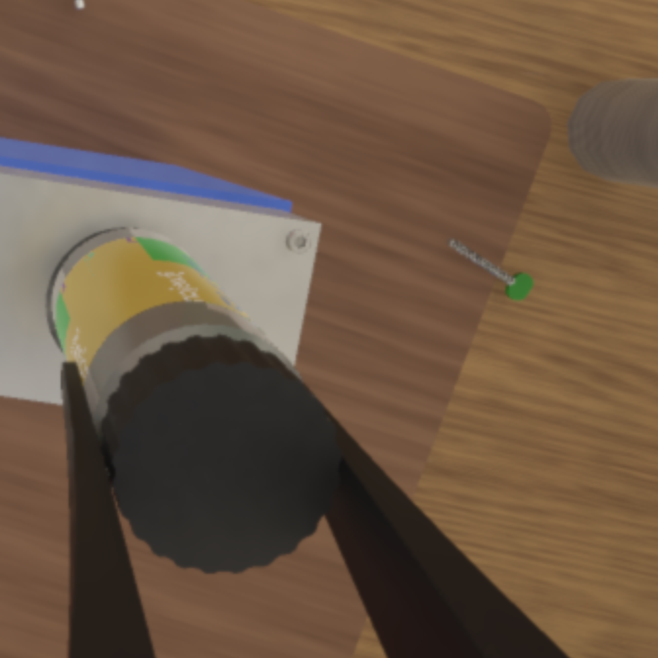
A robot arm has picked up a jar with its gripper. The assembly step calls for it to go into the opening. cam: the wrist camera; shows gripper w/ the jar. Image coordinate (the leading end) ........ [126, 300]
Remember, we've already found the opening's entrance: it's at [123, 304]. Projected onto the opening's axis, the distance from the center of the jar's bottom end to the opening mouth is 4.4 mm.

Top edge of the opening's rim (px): [124, 227]
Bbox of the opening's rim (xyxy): [45, 227, 200, 380]

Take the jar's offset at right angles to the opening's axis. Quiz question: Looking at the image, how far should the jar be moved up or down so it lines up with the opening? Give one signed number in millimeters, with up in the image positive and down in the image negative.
-2.3 mm

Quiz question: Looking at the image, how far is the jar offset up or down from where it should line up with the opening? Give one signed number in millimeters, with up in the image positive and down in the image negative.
+2.3 mm

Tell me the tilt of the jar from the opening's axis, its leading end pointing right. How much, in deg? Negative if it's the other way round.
1

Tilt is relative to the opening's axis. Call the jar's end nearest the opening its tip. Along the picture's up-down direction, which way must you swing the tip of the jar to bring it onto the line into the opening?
Downward
